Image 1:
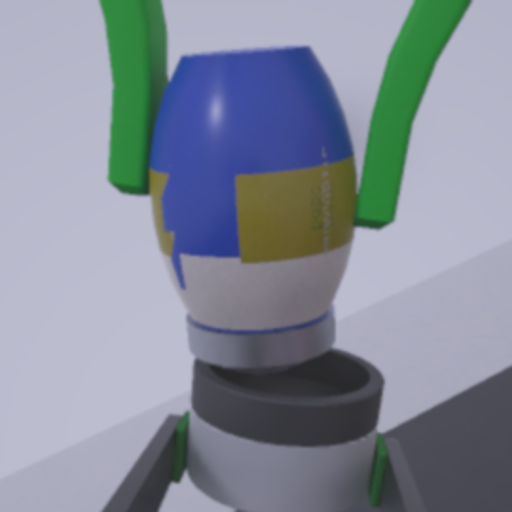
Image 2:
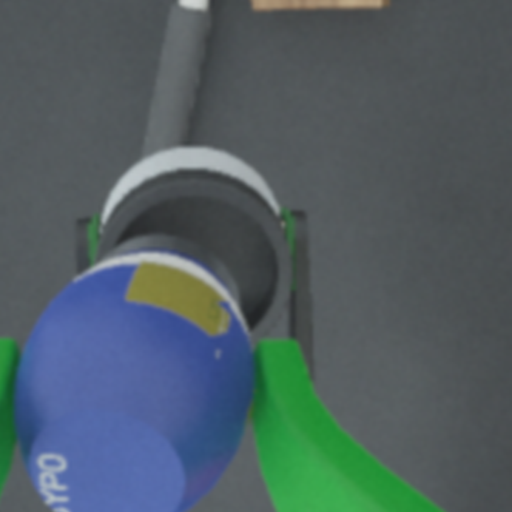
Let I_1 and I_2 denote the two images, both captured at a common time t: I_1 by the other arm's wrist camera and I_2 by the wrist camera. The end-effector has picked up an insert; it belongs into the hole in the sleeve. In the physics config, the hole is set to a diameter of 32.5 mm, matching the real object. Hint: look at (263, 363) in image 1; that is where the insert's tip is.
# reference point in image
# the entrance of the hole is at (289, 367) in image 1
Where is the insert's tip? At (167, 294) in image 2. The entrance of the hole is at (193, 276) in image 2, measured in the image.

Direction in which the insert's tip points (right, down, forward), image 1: [0.07, 0.90, 0.43]
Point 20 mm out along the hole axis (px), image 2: (196, 322)
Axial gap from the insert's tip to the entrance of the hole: 1.2 mm
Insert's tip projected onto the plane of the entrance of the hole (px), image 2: (167, 292)
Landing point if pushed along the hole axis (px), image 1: (262, 369)
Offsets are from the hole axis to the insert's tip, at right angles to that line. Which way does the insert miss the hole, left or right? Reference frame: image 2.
left
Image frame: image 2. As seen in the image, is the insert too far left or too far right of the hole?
Too far left
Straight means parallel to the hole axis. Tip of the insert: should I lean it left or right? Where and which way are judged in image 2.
Left.
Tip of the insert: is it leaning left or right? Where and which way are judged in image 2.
Right.
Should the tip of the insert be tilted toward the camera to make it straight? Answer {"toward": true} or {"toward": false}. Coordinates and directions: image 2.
{"toward": false}
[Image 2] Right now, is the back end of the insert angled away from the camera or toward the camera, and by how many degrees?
Away from the camera, 2 degrees
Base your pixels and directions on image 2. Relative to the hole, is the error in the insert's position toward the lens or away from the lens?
Away from the lens
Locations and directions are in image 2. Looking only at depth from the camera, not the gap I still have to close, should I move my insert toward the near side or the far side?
Toward the near side.
